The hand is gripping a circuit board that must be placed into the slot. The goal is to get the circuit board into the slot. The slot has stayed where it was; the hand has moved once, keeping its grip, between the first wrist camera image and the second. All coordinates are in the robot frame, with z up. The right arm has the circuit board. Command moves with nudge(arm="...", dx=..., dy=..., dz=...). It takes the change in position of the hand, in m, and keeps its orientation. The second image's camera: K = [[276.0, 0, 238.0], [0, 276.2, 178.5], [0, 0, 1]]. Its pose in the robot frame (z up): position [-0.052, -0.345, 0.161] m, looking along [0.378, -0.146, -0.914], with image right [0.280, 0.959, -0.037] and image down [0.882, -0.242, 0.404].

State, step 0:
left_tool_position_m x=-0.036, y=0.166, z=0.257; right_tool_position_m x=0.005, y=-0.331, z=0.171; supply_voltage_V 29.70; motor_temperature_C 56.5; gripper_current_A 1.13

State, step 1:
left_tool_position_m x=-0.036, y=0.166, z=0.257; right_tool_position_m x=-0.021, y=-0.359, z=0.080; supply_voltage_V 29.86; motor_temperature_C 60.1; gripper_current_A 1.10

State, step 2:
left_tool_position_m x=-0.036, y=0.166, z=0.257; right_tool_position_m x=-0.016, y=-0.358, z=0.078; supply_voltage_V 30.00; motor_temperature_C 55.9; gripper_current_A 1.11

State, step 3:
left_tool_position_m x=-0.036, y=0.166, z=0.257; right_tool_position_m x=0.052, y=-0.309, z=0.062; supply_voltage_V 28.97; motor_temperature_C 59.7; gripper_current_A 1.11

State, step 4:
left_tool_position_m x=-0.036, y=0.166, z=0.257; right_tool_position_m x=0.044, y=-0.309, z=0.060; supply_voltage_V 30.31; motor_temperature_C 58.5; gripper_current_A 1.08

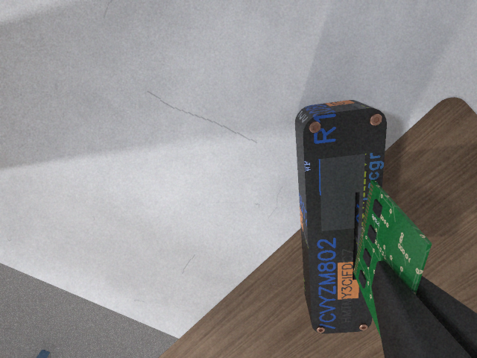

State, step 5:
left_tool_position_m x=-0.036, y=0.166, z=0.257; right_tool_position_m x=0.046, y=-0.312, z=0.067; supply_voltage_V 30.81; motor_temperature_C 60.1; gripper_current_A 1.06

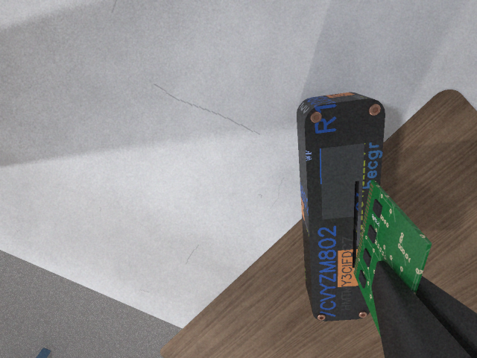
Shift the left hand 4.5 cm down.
nudge(arm="left", dx=0.000, dy=0.000, dz=-0.045)
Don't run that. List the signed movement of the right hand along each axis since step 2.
x=0.062, y=0.046, z=-0.011
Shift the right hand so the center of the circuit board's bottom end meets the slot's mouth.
nudge(arm="right", dx=0.006, dy=-0.001, dz=-0.011)
